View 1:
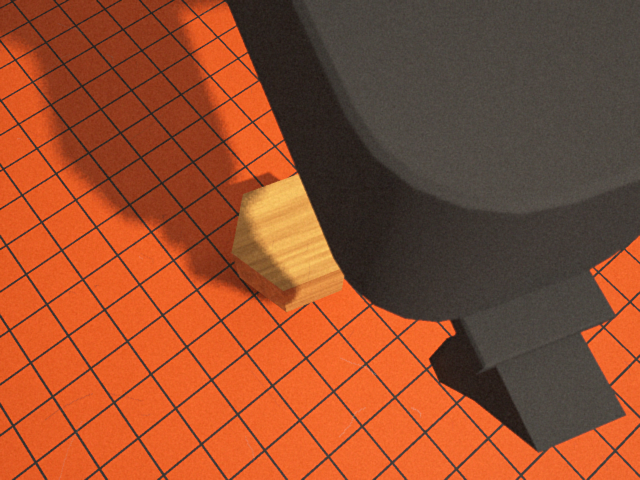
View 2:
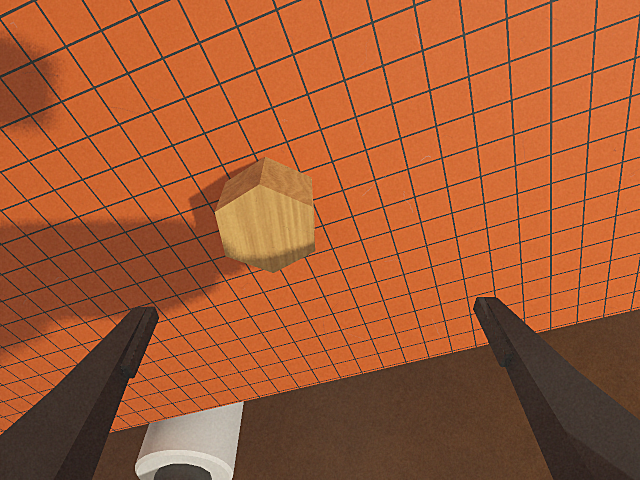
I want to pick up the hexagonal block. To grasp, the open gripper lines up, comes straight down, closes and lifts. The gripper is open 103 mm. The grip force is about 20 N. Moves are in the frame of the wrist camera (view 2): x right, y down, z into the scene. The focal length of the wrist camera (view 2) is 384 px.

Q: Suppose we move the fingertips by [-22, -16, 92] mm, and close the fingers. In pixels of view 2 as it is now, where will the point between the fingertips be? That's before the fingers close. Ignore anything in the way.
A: [279, 250]

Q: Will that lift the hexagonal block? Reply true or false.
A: false

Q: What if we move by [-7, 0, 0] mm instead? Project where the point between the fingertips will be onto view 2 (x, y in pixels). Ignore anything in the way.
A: [295, 306]

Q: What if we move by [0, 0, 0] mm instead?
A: [316, 305]
